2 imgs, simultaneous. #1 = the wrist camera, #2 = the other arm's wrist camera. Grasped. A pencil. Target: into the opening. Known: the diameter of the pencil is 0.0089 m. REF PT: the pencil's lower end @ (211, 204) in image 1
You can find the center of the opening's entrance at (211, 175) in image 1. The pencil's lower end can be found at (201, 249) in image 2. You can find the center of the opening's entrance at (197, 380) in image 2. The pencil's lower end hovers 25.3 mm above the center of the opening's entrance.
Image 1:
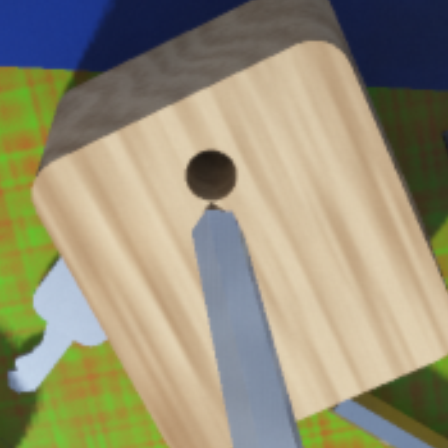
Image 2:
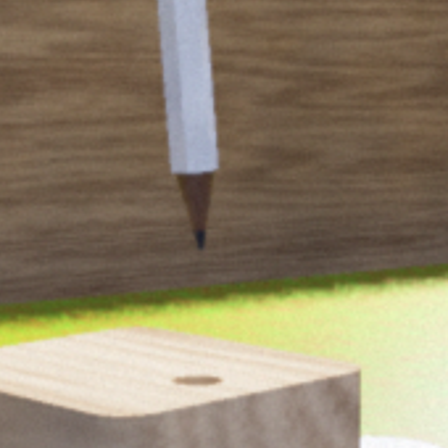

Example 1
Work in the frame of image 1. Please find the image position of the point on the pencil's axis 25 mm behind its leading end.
(222, 253)

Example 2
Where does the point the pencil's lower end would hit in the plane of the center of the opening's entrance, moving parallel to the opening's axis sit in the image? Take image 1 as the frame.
(210, 161)

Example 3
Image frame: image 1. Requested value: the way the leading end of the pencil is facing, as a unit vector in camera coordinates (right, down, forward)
[-0.11, -0.52, 0.85]

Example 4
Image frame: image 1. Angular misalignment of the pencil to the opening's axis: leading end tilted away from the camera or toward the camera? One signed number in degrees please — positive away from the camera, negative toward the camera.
0

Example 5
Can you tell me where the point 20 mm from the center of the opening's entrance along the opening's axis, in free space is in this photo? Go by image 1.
(211, 209)

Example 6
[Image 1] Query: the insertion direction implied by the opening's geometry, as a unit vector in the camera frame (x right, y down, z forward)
[-0.04, -0.52, 0.85]

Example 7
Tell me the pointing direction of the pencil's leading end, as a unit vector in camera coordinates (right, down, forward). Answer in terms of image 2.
[0.08, 0.99, 0.14]

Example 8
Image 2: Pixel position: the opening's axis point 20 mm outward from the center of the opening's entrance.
(196, 275)

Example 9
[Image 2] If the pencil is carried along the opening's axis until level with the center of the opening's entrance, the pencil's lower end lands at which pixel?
(202, 383)

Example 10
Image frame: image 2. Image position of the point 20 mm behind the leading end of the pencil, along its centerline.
(192, 142)

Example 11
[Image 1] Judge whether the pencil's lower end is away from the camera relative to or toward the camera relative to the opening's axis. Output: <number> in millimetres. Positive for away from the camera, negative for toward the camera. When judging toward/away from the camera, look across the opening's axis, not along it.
-2.7

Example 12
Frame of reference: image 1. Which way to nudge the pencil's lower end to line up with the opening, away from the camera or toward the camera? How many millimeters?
away, 2.7 mm

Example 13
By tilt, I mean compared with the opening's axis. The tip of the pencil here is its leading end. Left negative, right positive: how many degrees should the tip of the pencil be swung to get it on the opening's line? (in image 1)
4°

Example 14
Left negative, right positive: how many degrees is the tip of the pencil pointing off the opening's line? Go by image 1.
-4°
